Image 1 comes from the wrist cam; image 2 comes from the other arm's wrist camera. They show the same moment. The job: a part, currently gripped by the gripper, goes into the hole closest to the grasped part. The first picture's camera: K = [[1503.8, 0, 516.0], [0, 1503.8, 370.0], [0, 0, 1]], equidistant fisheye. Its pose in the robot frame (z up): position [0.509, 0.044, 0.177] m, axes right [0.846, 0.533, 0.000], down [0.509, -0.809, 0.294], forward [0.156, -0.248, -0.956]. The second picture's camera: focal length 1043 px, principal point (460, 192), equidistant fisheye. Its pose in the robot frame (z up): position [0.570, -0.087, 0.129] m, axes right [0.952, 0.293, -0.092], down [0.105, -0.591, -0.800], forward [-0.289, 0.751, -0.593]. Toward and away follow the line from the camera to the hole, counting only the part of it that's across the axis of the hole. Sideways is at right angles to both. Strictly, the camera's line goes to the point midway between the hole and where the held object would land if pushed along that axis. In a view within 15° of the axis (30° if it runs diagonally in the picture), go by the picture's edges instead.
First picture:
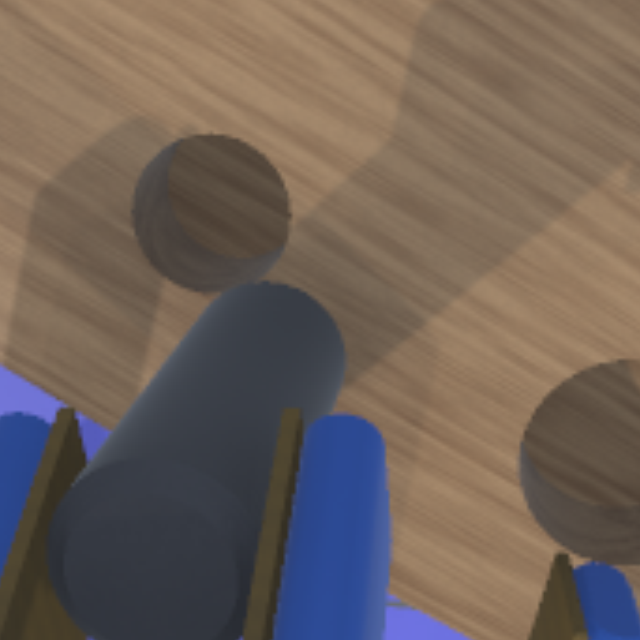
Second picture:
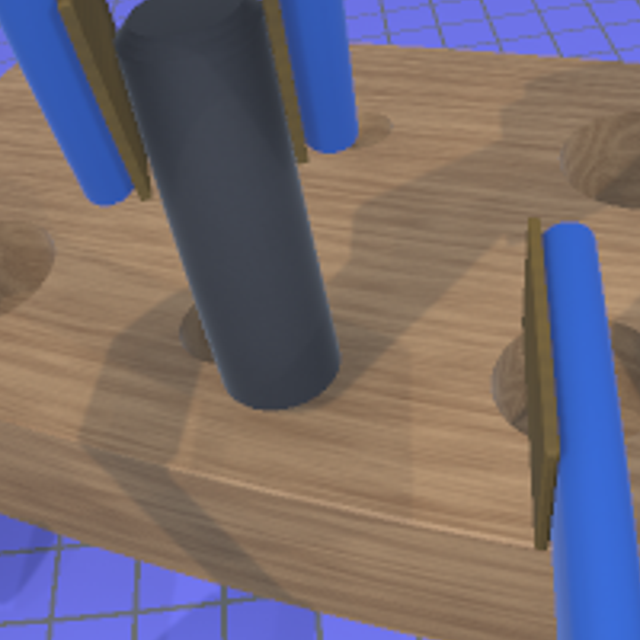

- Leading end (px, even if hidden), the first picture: (270, 353)
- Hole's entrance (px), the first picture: (210, 214)
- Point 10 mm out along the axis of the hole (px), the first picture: (190, 235)
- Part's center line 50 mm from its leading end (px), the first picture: (162, 552)
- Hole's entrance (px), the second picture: (234, 322)
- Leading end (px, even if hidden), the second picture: (283, 374)
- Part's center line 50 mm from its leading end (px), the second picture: (192, 42)
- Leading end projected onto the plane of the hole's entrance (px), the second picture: (285, 382)
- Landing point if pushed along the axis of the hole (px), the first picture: (272, 349)
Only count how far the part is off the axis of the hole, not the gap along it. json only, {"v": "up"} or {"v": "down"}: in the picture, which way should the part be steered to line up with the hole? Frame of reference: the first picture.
{"v": "up"}
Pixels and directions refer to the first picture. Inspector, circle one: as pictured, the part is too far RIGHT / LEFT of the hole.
Right
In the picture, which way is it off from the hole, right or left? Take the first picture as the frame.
right
